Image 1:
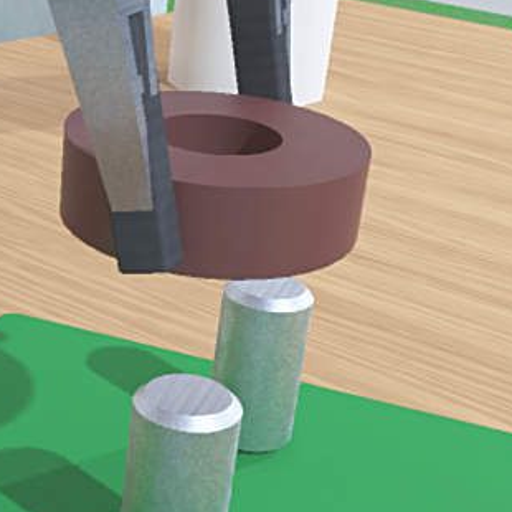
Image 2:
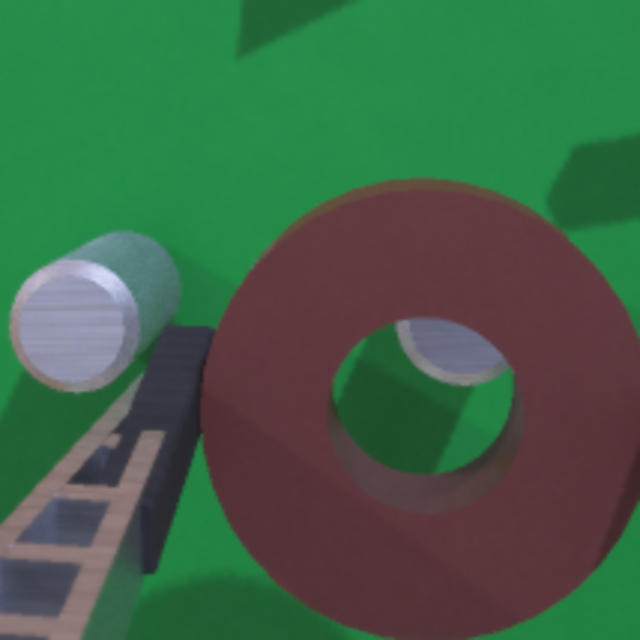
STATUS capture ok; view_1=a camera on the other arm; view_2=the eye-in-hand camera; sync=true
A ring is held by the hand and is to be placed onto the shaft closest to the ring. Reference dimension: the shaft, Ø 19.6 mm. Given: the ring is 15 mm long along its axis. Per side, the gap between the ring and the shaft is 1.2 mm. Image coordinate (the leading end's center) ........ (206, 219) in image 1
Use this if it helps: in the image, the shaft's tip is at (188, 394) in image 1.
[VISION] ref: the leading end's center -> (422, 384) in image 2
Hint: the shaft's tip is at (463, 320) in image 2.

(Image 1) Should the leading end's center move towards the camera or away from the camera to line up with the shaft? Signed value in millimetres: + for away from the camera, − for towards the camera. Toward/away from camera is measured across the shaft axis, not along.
-5.9
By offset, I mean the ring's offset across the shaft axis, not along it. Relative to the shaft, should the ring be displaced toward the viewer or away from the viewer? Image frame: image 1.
Toward the viewer
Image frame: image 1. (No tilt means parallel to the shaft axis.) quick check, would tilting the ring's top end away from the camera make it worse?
no
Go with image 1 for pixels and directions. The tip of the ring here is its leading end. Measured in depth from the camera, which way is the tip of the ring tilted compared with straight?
Away from the camera
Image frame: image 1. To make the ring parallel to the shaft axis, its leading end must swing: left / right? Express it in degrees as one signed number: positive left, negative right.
1
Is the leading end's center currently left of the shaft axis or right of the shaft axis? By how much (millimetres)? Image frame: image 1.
Left, 0.6 mm
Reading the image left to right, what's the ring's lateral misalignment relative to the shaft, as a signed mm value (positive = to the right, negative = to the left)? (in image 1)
-0.6 mm
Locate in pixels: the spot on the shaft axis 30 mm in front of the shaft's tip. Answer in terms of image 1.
(208, 236)
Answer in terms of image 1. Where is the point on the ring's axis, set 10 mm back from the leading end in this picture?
(213, 163)
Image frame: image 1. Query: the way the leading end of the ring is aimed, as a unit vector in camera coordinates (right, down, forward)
[-0.05, 0.89, 0.45]
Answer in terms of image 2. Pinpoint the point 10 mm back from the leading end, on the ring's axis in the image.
(424, 404)
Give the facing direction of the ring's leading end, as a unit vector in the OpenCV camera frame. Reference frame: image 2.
[0.05, 0.00, 1.00]
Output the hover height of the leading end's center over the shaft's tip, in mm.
31.0 mm
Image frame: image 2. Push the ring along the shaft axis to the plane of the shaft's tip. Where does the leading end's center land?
(424, 335)
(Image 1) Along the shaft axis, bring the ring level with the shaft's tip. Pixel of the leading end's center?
(187, 378)
